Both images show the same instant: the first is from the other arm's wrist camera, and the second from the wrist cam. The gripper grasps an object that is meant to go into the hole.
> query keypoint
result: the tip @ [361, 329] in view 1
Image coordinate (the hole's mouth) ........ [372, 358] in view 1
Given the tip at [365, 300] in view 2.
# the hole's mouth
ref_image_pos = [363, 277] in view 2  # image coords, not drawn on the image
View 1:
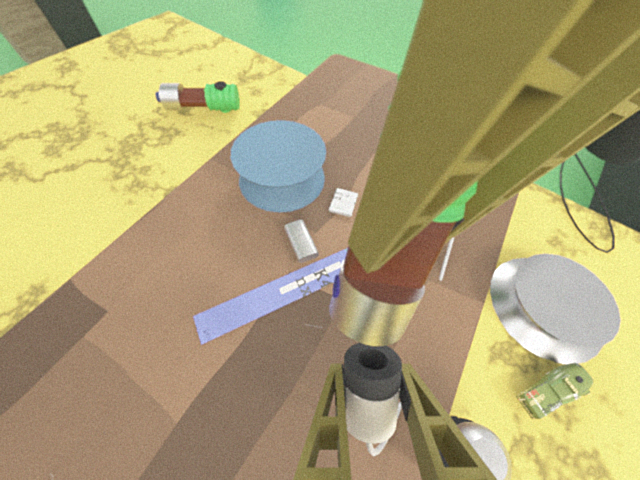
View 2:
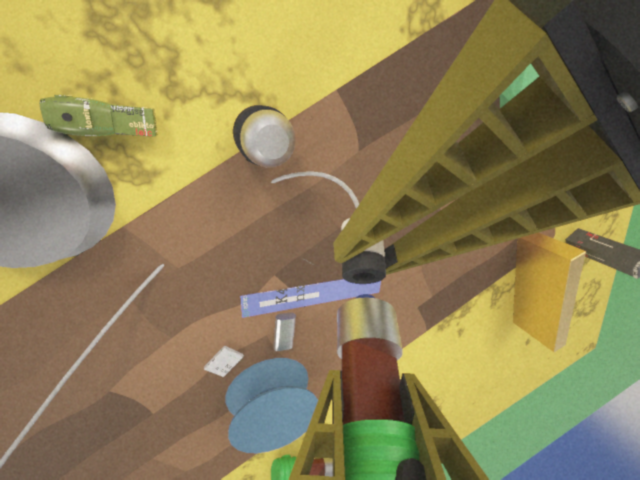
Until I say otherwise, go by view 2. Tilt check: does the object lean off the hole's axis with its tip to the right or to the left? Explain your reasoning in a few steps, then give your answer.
Tip at [365, 300]
50 mm back along its center line: [374, 406]
If it were straight, that would be at [370, 411]
The difference has a component of 4.4 px to the right
At about 2.44 px/mm, that's 4.4 / 2.44 = 1.8 mm
Its back end leans asin(1.8 / 50) = 2° that way, so its tip points to the left
So: Left

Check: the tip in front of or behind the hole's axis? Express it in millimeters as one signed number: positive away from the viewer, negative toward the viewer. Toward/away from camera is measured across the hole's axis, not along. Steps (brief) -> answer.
View 2: tip at [365, 300], hole at [363, 277]
View 1: tip at [361, 329], hole at [372, 358]
Let g be the gap along the axis, d the offset away from view 2's camera, and s the offset to the right in view 2
s ≈ 0.0 mm
In view 2 it looks 12.1 mm out along the axis: 0.93 g + 0.37 d = 12.1
In view 1 it looks -5.2 mm across the axis (right is positive): -0.84 d - 0.54 s = -5.2
Solving: g = 10.5 mm, d = 6.2 mm
So: 6.2

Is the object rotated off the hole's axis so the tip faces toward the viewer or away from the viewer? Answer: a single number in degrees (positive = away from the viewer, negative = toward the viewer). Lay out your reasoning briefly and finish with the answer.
If it were straight, the object would be seen about 73° from end-on
It's seen about 55° from end-on
Its back end leans 73 - 55 = 18° toward the viewer, so its tip points away from the viewer
So: 18
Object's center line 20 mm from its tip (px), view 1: [375, 293]
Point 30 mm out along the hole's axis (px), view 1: [377, 291]
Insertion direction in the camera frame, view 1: [0.00, 0.95, 0.31]
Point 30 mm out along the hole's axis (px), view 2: [366, 336]
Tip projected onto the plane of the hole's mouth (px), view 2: [364, 281]
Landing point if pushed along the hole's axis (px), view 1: [360, 351]

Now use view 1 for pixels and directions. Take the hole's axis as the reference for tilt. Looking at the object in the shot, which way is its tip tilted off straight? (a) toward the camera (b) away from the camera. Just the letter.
b

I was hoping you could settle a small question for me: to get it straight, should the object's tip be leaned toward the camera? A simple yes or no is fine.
Yes
